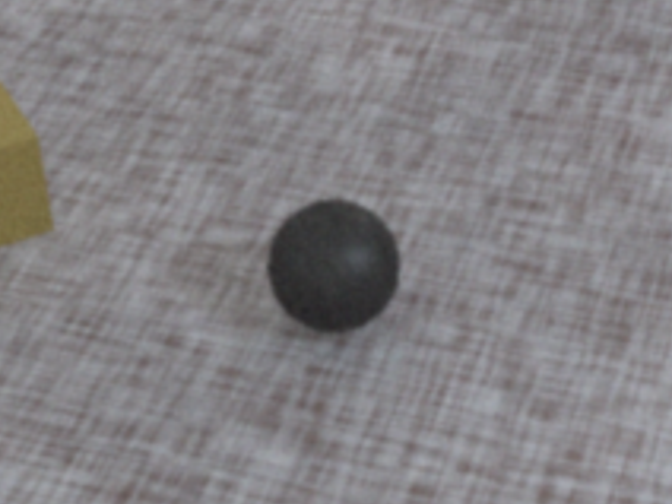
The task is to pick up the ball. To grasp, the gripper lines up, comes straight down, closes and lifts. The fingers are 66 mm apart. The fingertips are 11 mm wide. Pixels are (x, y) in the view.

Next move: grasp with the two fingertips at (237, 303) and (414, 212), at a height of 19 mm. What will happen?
It's held firmly, and lifts cleanly.
